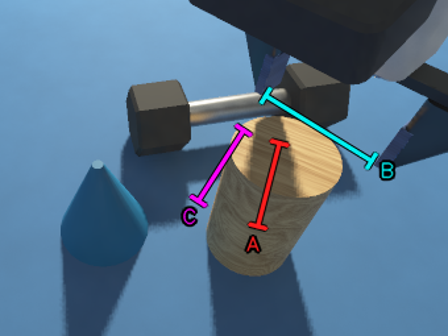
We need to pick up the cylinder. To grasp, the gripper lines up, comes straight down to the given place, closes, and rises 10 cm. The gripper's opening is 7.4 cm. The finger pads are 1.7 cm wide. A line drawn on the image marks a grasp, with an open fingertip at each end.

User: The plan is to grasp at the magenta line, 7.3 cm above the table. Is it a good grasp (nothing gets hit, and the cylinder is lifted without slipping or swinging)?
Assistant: No
